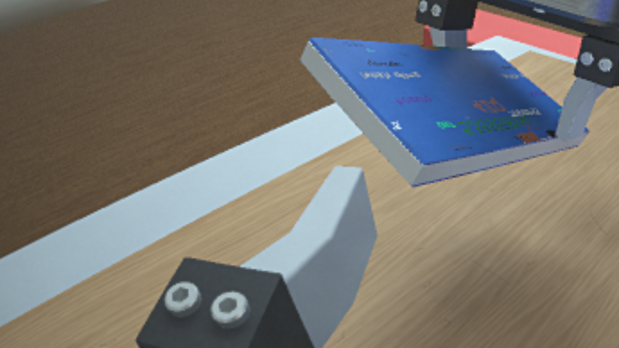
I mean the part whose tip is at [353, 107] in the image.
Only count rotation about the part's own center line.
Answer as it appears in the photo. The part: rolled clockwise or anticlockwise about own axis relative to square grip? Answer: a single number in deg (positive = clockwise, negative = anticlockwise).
19
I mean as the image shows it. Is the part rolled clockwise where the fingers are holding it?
yes
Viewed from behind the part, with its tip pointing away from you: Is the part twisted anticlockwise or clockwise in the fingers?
anticlockwise
